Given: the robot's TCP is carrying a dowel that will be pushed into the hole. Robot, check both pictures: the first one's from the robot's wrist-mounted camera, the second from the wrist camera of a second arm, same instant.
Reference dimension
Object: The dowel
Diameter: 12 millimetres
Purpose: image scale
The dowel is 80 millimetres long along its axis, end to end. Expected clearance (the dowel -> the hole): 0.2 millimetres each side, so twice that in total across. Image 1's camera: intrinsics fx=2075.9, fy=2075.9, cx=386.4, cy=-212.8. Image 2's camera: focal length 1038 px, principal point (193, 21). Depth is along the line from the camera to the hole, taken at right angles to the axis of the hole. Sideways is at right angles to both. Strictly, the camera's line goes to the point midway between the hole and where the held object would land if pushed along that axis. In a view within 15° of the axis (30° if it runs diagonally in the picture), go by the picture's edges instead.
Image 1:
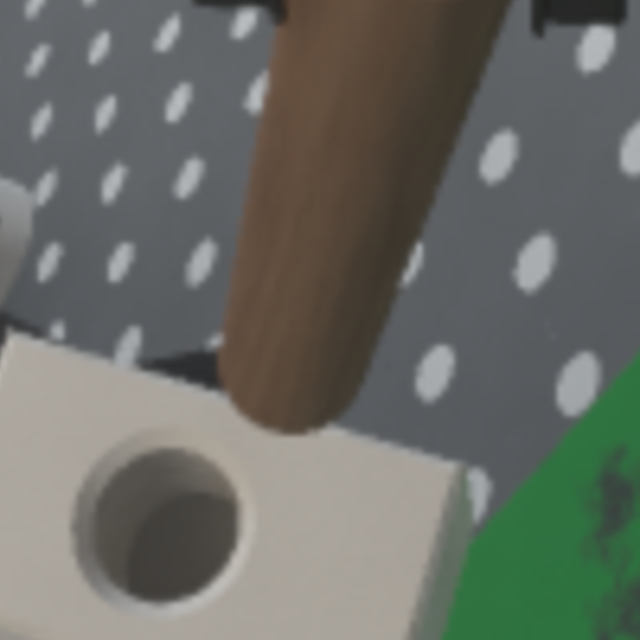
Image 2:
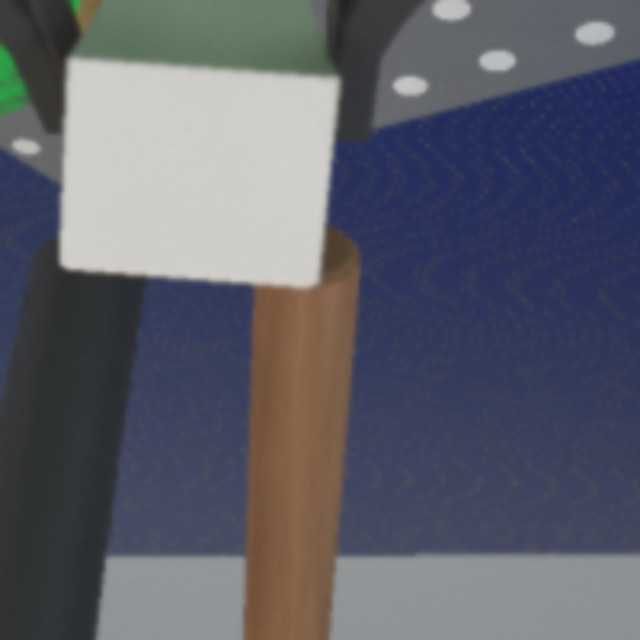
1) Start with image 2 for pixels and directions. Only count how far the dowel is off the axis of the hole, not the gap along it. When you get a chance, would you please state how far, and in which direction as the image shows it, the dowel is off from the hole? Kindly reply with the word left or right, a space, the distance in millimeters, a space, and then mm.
right 12.8 mm
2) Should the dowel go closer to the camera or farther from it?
Closer
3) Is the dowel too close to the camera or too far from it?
Too far
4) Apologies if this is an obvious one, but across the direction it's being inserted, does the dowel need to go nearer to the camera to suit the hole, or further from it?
nearer
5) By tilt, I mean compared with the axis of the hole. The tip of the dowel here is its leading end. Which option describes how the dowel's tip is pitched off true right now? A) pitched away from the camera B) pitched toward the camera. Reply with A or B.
B
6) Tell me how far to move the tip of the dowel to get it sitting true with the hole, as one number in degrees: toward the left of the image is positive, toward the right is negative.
-3°
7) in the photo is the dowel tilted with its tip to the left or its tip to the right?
left
